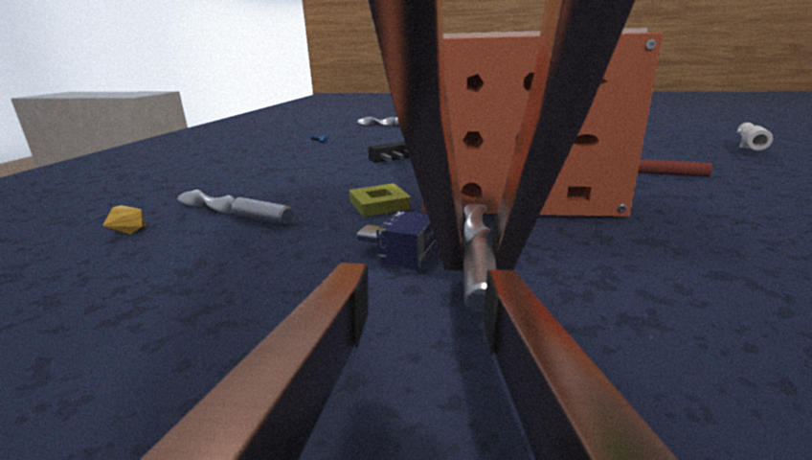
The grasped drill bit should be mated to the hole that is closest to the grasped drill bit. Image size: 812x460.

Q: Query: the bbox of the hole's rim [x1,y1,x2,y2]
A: [460, 182, 482, 202]
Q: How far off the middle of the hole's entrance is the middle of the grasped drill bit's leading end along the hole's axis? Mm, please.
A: 28 mm
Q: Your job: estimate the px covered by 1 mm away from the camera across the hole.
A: 1.6
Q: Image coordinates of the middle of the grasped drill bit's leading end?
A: [475, 208]
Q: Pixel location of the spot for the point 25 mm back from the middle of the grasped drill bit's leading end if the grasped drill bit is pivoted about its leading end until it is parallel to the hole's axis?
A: [476, 226]
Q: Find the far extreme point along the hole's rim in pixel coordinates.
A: [471, 202]
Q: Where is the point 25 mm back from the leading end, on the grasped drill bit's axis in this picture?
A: [476, 226]
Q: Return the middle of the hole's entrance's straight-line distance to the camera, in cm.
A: 26.3 cm
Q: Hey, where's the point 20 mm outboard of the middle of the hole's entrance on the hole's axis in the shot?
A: [471, 204]
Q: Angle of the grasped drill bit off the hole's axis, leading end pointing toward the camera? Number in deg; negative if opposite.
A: -0.5
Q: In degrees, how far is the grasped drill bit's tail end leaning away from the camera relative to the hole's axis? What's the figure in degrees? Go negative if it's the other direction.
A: -0.5
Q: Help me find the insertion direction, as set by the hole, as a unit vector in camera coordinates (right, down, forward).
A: [0.11, -0.40, 0.91]
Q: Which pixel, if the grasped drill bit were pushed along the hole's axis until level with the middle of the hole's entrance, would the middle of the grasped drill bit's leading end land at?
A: [475, 192]
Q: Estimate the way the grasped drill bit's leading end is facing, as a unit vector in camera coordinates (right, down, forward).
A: [0.10, -0.39, 0.91]
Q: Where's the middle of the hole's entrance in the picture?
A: [471, 192]
